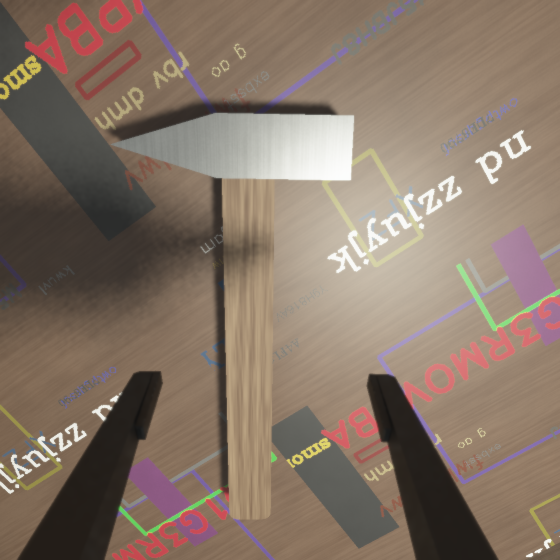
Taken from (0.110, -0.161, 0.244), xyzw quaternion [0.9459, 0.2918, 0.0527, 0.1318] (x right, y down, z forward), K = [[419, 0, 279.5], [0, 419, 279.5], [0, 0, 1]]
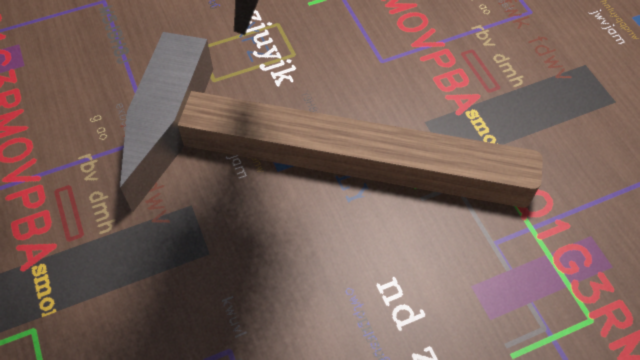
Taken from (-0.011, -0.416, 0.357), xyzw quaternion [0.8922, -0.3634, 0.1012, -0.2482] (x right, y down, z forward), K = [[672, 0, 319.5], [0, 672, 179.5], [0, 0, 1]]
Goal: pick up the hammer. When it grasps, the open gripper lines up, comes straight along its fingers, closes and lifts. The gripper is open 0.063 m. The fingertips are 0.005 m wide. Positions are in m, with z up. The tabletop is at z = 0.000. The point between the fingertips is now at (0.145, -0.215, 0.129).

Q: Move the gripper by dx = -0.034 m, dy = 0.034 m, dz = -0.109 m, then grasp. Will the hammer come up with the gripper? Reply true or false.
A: true
